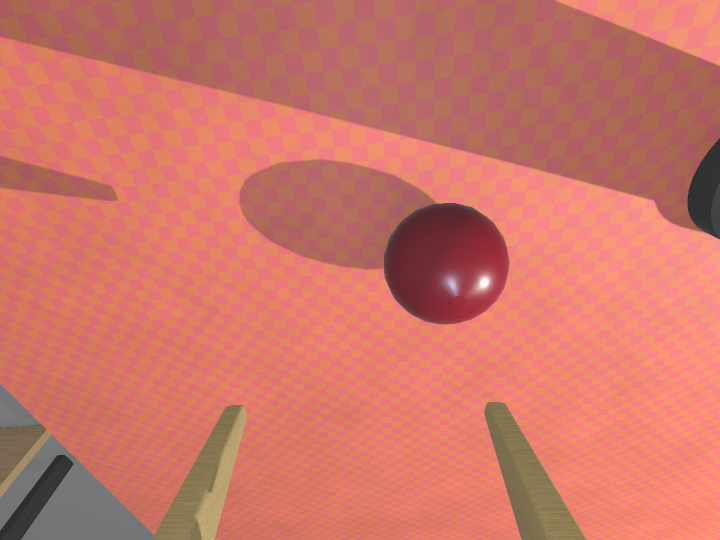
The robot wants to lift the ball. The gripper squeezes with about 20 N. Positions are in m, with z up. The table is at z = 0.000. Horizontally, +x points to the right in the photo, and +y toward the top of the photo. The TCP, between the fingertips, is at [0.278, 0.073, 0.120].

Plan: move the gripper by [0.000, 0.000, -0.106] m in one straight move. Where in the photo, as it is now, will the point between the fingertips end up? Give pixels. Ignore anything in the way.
[362, 266]

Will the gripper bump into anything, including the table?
Yes.
